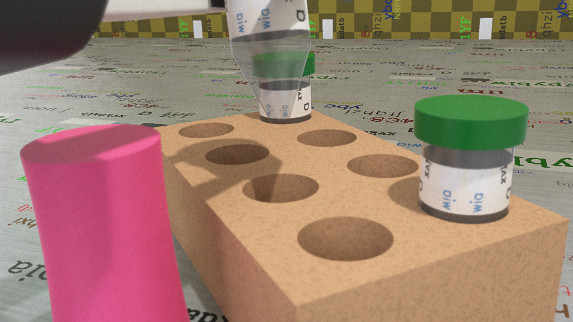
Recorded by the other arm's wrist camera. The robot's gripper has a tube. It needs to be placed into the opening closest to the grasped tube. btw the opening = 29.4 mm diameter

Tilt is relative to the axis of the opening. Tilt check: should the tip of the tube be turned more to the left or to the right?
left

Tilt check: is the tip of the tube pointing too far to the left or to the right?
right

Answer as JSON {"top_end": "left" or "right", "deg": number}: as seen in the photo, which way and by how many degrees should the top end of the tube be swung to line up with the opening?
{"top_end": "right", "deg": 4}

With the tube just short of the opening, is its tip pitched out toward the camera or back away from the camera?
Out toward the camera

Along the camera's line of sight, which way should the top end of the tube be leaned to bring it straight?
Toward the camera

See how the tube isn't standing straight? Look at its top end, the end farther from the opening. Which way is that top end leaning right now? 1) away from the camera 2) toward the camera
1

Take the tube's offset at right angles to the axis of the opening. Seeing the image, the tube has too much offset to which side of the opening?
The right

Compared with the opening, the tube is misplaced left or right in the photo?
Right

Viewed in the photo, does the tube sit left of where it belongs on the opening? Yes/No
No
